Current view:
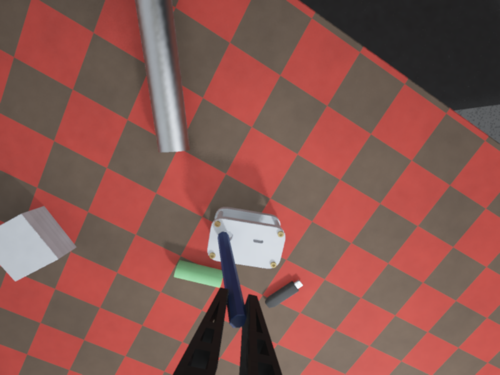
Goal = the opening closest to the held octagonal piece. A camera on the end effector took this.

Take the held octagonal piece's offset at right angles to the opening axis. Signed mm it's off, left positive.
3 mm

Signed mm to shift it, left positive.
-3 mm

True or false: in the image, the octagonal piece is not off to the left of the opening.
False

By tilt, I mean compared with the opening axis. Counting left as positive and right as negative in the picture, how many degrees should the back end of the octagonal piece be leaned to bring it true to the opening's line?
13°

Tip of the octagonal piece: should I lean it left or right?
Right.

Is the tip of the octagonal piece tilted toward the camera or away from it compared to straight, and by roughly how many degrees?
Toward the camera, 5°

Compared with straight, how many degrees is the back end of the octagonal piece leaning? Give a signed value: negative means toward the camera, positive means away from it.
+5°
